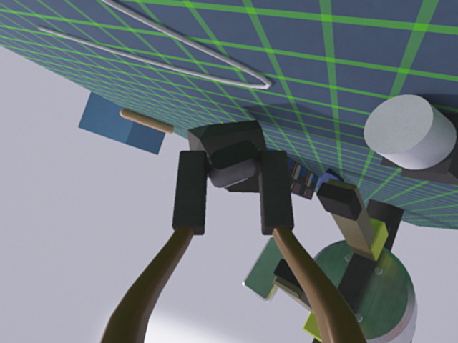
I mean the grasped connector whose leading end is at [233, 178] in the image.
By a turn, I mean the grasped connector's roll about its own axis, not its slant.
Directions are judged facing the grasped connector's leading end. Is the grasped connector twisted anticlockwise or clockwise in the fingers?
clockwise
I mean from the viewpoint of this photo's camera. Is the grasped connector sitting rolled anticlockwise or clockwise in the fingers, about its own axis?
anticlockwise
